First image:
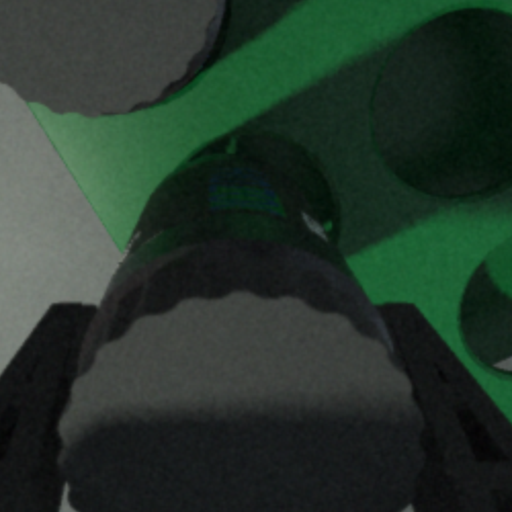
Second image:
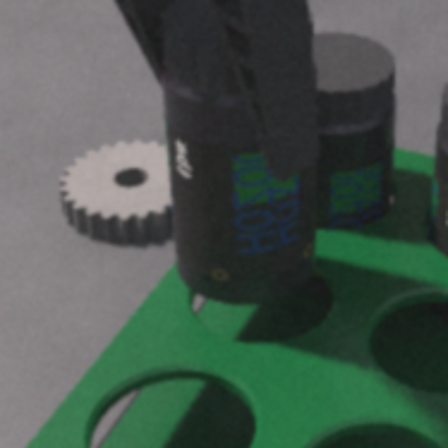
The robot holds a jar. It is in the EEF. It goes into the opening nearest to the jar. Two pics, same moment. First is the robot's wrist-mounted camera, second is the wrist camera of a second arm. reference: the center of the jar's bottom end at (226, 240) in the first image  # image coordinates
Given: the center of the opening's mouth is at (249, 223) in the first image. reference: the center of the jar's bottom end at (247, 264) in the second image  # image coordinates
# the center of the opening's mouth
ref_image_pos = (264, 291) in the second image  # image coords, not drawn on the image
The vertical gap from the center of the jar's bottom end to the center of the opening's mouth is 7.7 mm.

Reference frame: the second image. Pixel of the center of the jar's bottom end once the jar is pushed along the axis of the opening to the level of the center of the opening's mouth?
(247, 284)
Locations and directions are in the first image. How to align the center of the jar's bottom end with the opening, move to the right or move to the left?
Right
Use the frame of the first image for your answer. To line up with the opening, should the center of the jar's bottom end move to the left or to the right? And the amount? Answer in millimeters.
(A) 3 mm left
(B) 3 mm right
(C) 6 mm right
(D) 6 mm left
C
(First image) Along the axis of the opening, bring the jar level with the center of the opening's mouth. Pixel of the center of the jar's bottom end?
(225, 231)
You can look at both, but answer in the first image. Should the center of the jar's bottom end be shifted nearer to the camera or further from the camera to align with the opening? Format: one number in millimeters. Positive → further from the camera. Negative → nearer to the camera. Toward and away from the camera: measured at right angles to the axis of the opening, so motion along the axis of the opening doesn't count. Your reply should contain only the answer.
-1
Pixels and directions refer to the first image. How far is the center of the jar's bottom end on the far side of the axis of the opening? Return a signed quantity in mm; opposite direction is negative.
+1
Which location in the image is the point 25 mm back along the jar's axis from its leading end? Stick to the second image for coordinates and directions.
(244, 193)
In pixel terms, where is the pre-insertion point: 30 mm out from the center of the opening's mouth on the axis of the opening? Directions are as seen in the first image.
(258, 265)
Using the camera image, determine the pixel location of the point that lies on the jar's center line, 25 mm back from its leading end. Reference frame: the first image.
(229, 279)
